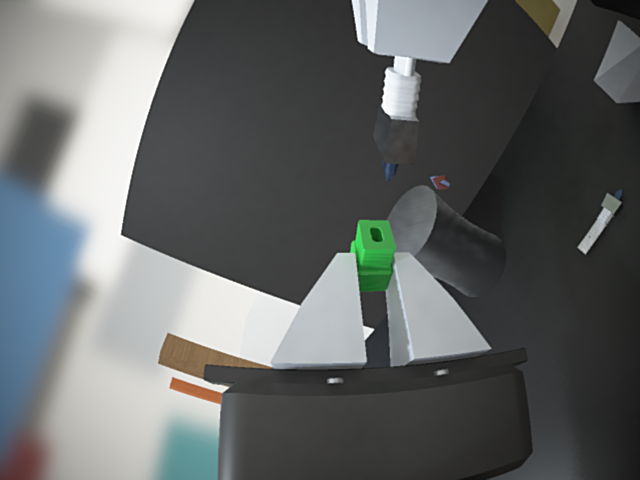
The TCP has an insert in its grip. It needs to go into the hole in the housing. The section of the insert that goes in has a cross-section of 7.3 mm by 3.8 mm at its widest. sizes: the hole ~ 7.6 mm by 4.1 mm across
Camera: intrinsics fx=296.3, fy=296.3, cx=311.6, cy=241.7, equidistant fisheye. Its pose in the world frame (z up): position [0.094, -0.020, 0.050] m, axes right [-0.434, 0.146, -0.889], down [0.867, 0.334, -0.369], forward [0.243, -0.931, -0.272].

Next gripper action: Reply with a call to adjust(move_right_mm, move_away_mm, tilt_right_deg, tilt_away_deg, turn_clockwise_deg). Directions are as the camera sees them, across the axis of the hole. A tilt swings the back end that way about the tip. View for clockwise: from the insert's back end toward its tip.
adjust(0.0, 0.0, 0, 0, 0)
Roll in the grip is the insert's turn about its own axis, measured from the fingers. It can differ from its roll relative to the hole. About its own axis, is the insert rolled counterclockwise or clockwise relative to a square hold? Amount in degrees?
0°
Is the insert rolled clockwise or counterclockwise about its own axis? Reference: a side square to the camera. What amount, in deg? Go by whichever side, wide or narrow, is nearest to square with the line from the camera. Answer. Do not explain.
Counterclockwise, 17°
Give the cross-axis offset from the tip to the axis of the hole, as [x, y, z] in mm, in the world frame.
[0.0, 0.0, 0.0]
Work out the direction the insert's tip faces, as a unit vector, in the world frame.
[0.78, -0.43, -0.45]
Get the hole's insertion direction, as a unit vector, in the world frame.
[0.78, -0.43, -0.45]
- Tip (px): x=387, y=178
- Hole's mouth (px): x=376, y=234
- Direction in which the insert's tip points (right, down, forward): [0.00, 0.70, 0.71]
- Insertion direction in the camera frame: [0.00, 0.70, 0.71]
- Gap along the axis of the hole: 24.6 mm
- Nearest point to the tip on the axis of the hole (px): x=387, y=178
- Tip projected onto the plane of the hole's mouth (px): x=376, y=234
